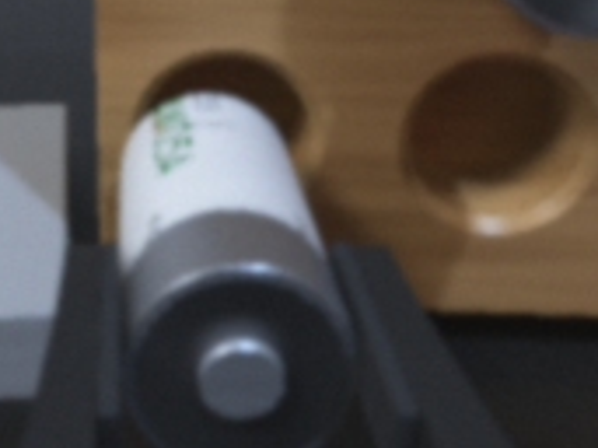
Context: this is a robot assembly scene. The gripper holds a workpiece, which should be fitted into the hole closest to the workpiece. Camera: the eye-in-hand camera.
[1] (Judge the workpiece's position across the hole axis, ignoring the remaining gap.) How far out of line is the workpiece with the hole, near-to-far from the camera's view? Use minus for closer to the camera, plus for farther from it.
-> +3.6 mm
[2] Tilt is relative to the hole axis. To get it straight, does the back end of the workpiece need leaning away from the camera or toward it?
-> Away from the camera
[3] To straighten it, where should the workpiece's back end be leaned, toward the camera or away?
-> It should be leaned away from the camera.
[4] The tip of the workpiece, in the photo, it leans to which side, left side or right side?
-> left
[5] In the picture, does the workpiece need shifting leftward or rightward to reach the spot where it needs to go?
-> It needs shifting rightward.
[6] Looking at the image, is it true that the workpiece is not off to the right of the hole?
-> Yes
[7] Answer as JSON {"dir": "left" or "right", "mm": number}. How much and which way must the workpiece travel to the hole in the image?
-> {"dir": "right", "mm": 3.6}
